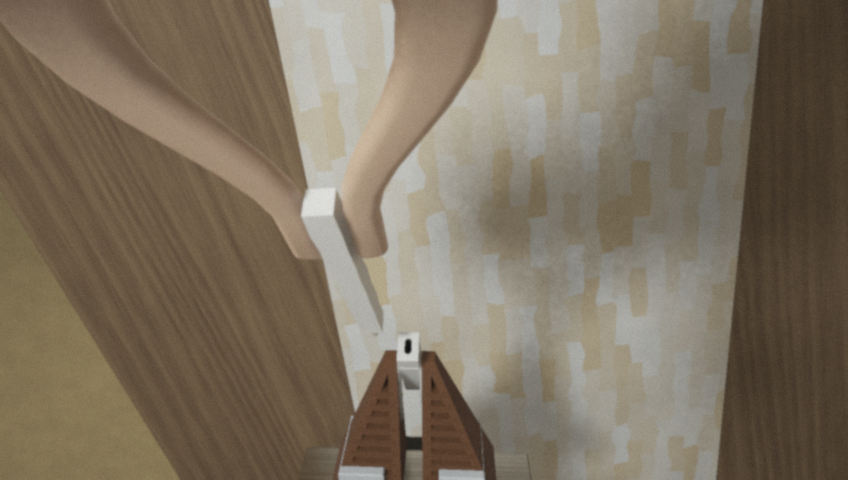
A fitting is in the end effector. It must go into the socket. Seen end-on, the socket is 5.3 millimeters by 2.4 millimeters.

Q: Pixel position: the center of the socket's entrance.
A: x=408, y=346

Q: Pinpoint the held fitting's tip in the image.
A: x=376, y=330

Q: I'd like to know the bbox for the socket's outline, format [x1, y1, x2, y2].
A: [404, 338, 411, 354]

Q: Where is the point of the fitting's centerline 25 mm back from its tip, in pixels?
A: x=361, y=298

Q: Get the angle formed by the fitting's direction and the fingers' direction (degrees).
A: 2

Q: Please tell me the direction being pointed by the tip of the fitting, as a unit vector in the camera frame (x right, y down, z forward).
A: [0.08, 0.52, 0.85]

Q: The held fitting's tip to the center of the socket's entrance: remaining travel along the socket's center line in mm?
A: 9 mm

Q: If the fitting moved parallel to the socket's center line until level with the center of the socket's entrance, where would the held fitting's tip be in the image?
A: x=379, y=340

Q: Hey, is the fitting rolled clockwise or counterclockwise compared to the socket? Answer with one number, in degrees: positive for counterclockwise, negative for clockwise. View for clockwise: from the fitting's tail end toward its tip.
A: 2

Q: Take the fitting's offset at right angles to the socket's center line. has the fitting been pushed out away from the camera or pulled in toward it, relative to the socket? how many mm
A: pushed out away from the camera, 5 mm

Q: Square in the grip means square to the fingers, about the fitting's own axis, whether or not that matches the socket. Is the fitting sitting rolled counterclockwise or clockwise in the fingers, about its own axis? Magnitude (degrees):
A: 0 degrees

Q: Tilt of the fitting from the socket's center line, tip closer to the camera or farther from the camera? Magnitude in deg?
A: 1 degree closer

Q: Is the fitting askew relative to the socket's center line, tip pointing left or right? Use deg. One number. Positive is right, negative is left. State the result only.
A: 2

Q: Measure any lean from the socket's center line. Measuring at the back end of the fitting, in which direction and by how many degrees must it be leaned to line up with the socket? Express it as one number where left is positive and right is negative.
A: -2°

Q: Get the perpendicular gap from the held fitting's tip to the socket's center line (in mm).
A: 10
